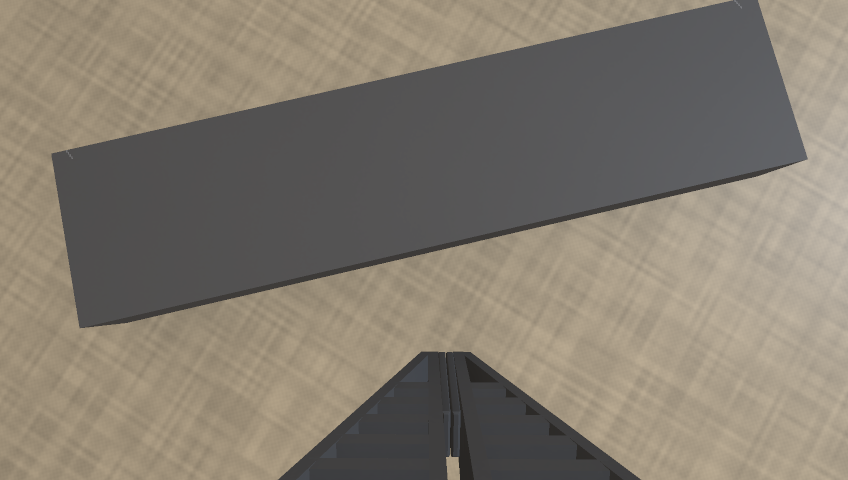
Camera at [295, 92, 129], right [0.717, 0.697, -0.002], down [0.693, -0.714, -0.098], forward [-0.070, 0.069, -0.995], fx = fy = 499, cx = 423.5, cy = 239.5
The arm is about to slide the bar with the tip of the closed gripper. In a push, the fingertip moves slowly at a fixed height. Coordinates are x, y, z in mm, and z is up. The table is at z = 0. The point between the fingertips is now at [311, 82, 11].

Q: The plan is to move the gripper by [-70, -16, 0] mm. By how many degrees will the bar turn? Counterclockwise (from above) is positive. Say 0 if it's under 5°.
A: -15
